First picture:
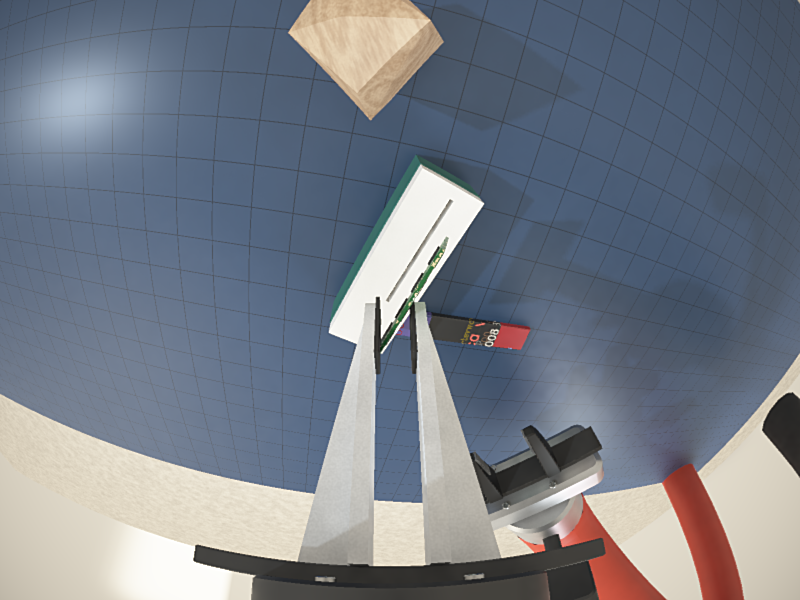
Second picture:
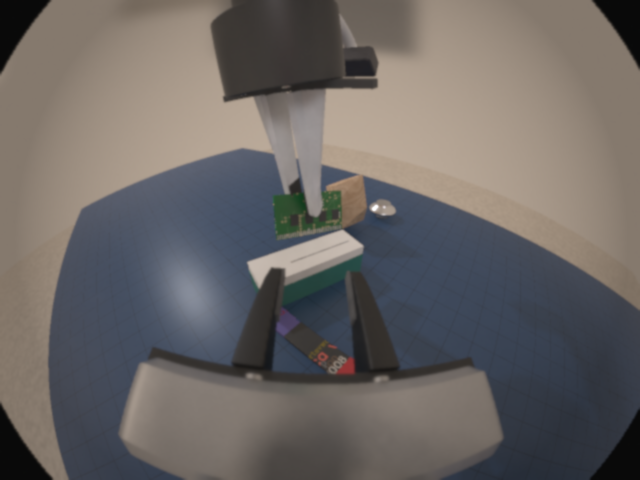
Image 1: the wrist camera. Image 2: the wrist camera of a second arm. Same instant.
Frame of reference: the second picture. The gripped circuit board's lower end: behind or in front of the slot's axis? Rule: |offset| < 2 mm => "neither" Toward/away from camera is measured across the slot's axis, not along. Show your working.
The second picture: leading end at [311, 234], slot at [321, 250]
The first picture: leading end at [411, 295], slot at [417, 253]
Let g be the gap along the axis, d the offset away from the second picture's camera, and s the offset to the right in the second picture
s ≈ -9.7 mm
In the second picture it looks 14.9 mm out along the axis: 0.79 g + 0.61 d + 0.02 s = 14.9
In the first picture it looks 19.4 mm out along the axis: 0.44 g - 0.85 d - 0.28 s = 19.4
Solving: g = 24.5 mm, d = -7.0 mm
So: In front
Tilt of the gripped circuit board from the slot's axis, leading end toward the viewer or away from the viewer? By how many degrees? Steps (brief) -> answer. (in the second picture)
If it were straight, the gripped circuit board would be seen about 57° from end-on
It's seen about 77° from end-on
Its tail end leans 77 - 57 = 20° away from the viewer, so its leading end points toward the viewer
So: 20° toward
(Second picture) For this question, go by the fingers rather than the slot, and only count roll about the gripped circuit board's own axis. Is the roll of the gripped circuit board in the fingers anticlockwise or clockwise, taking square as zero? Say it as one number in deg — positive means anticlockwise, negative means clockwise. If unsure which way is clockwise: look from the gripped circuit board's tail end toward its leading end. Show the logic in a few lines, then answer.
Across its leading end, its midline runs from [277, 240] to [340, 228]
Square in the fingers, that would run from [290, 243] to [327, 226]
So it's rolled about 30° clockwise
So: -30
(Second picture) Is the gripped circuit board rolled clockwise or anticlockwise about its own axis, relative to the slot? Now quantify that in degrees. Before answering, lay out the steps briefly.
Across its leading end, its midline runs from [277, 240] to [340, 228]
Matched to the slot, that would run from [277, 240] to [340, 228]
So it's rolled about 0°
So: 0°
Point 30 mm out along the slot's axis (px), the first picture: [423, 282]
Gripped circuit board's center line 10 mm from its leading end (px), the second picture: [311, 223]
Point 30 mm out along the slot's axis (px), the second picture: [322, 224]
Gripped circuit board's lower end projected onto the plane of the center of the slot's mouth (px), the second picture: [311, 255]
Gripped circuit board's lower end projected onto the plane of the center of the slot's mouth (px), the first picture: [407, 271]
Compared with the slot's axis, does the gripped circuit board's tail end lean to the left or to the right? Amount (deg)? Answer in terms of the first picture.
9° left
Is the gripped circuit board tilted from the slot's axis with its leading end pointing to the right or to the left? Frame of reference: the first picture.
Right
